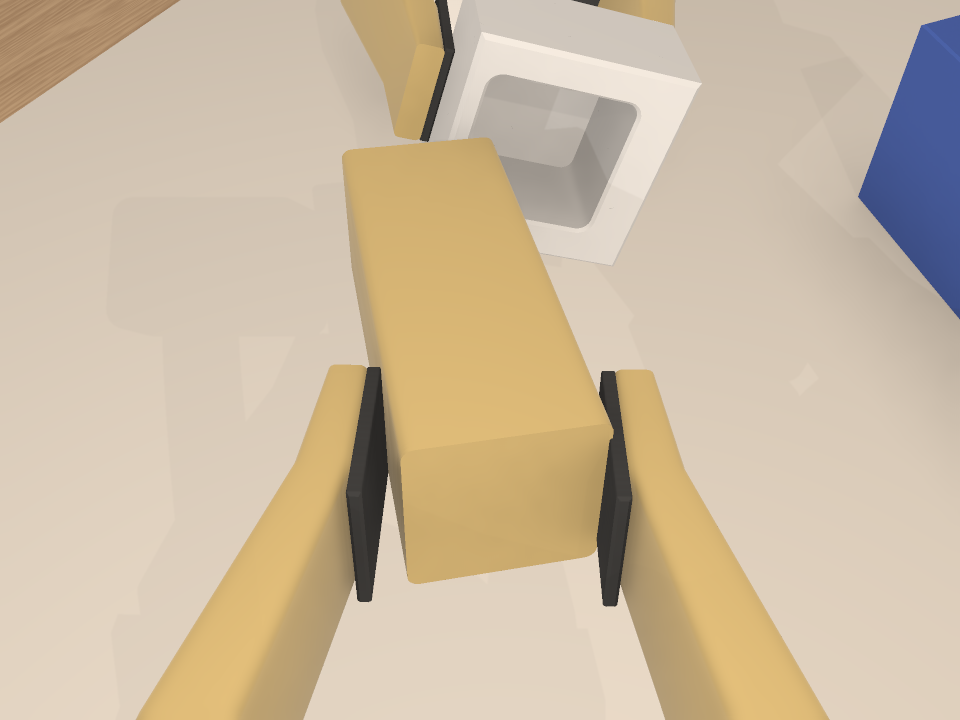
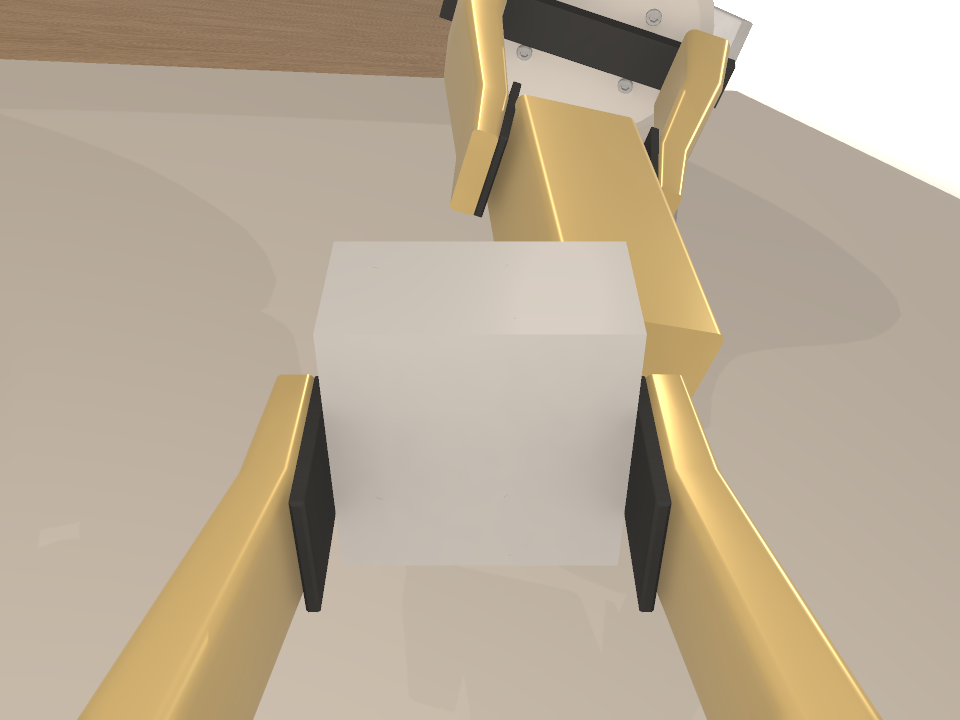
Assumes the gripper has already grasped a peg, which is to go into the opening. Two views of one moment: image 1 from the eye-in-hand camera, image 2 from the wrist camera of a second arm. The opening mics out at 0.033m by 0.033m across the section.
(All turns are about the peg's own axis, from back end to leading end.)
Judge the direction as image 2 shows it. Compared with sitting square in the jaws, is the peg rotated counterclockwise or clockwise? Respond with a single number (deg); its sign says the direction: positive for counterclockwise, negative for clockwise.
0
